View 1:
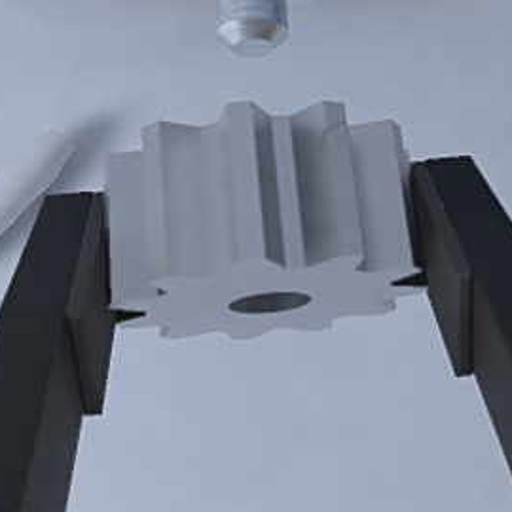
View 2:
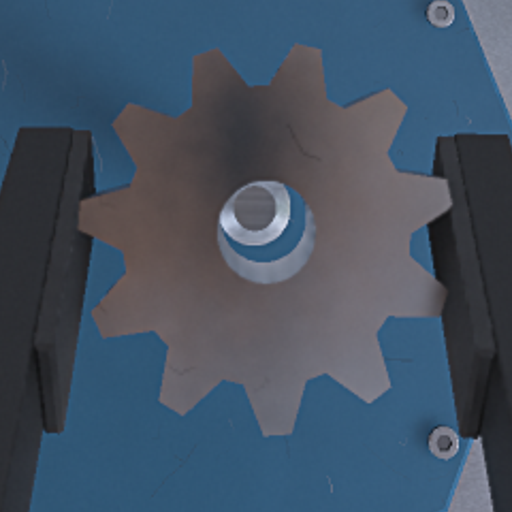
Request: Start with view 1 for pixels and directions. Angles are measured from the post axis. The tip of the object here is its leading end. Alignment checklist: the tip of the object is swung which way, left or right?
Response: left
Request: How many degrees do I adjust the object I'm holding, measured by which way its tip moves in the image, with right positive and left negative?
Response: 3°
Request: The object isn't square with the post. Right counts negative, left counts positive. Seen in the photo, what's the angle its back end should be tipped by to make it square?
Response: 3°
